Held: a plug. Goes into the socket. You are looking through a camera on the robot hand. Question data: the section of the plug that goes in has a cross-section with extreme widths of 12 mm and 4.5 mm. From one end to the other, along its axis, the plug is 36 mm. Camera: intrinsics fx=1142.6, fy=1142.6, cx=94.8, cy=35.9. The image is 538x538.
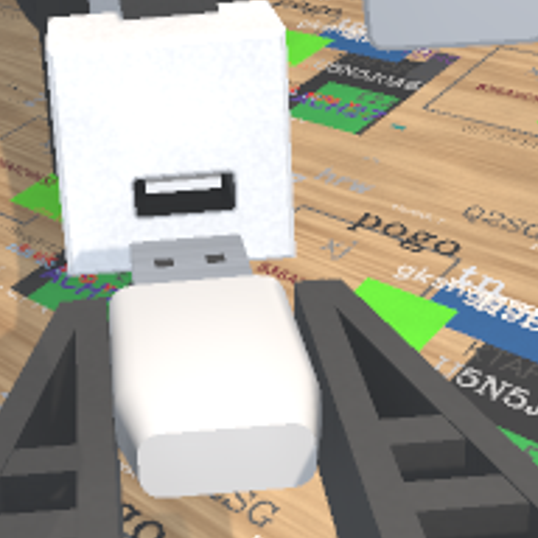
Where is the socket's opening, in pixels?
(184, 194)
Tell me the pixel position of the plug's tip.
(186, 256)
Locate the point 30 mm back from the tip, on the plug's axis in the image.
(218, 417)
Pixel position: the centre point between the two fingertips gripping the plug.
(203, 346)
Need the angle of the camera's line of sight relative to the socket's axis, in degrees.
23 degrees
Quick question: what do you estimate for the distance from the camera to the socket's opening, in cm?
14.6 cm
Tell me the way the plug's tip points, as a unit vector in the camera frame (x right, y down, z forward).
[-0.01, -0.26, 0.97]
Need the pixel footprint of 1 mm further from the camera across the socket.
7.4
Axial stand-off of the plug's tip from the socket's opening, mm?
21.1 mm
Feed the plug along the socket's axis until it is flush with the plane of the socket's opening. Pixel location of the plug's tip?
(171, 182)
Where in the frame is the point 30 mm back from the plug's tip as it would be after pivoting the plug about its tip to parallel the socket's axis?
(218, 417)
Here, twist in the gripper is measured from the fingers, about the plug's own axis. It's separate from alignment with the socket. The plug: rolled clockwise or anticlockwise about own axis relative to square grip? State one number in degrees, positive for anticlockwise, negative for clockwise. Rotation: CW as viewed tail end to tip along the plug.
0
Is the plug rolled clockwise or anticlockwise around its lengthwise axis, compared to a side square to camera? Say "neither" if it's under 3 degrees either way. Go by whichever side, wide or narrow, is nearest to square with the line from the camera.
clockwise
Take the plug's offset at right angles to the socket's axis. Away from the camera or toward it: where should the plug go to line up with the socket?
Away from it
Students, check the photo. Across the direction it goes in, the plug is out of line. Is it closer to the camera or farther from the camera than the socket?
Closer
